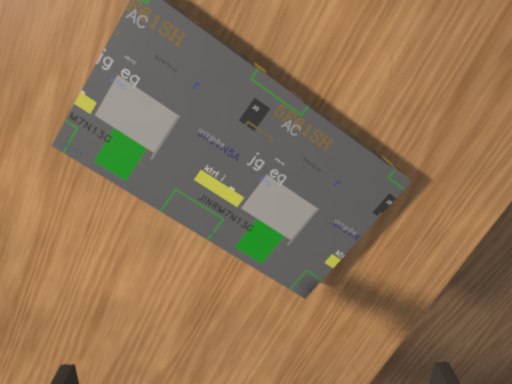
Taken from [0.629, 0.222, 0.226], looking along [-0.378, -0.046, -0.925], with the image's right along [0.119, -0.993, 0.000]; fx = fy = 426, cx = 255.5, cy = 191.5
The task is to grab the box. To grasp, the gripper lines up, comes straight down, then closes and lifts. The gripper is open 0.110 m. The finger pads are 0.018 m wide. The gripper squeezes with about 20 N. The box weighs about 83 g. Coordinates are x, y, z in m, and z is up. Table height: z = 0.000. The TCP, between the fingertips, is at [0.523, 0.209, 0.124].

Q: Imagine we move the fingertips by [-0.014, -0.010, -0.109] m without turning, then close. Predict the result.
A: It slips out as the fingers close.

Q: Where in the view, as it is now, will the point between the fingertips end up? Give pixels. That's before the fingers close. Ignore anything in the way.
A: [269, 250]

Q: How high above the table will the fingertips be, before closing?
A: 0.015 m

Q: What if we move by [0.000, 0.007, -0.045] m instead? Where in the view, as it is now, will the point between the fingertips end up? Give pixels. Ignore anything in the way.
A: [238, 295]
